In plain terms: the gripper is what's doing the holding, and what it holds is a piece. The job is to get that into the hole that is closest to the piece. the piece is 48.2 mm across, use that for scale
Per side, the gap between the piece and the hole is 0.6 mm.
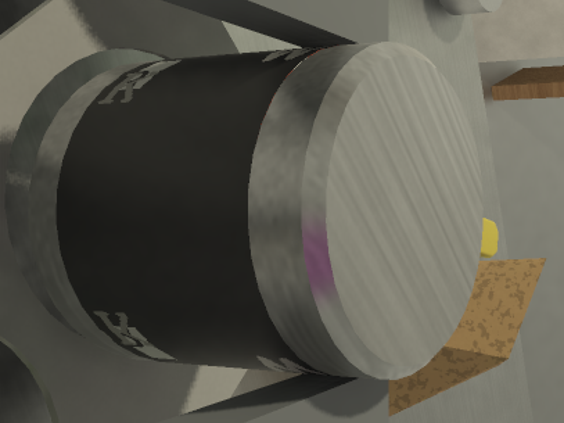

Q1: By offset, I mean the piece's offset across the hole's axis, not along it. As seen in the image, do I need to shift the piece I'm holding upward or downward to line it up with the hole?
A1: upward
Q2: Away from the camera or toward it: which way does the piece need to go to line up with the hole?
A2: away
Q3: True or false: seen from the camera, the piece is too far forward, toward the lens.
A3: True
